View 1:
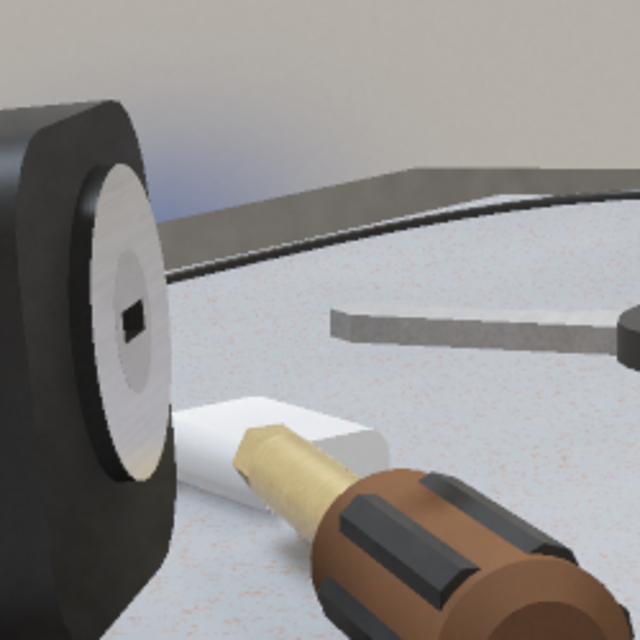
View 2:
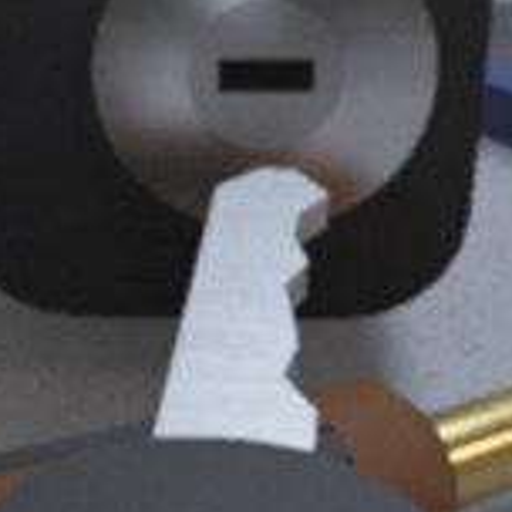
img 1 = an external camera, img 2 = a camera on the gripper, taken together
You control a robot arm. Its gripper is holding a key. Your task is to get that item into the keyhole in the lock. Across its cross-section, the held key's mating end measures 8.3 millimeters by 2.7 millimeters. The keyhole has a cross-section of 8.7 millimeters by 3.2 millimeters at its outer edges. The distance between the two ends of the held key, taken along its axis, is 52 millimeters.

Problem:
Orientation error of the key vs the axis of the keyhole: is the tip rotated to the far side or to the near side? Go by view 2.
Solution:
Near side
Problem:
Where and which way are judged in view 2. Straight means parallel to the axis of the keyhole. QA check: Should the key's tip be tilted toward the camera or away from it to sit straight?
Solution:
The tip should be tilted 4.7° away from the camera.
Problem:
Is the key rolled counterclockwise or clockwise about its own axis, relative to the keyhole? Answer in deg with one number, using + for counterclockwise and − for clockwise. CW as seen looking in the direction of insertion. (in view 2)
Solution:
0.0
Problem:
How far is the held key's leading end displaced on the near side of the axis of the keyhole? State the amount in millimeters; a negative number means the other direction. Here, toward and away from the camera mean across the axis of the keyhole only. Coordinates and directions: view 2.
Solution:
-1.4
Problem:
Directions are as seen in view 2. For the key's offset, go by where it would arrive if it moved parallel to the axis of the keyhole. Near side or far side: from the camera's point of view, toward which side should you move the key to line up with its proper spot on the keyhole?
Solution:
Near side
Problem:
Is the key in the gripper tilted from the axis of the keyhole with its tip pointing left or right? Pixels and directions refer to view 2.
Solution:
Right
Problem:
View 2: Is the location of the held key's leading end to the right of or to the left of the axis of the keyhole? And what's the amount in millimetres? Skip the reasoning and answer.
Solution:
0.2 mm left
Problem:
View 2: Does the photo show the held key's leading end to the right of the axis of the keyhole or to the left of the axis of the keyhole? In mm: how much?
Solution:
0.2 mm left
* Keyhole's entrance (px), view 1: (133, 321)
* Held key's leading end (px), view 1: (333, 319)
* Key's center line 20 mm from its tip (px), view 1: (533, 328)
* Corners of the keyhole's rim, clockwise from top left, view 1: (121, 312), (141, 297), (145, 329), (124, 345)
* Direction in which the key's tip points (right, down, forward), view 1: [-0.97, -0.02, 0.24]
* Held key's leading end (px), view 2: (277, 185)
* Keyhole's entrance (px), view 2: (266, 75)
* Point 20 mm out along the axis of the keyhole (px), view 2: (278, 168)
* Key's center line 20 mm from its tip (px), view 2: (249, 360)
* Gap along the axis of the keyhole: 19.9 mm
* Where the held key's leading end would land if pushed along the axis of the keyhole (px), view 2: (265, 90)
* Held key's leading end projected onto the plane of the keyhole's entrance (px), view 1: (134, 335)
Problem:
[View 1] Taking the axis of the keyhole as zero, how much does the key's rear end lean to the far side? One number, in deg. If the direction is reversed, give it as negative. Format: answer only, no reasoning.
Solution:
-6.3
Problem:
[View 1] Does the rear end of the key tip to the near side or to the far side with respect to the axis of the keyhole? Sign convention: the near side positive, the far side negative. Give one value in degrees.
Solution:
+6.3
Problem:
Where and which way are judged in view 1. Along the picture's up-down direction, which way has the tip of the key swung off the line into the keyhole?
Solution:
Upward
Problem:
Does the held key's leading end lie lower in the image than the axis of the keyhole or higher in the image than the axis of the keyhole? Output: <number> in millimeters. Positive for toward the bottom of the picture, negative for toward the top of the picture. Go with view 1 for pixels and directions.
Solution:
+1.4
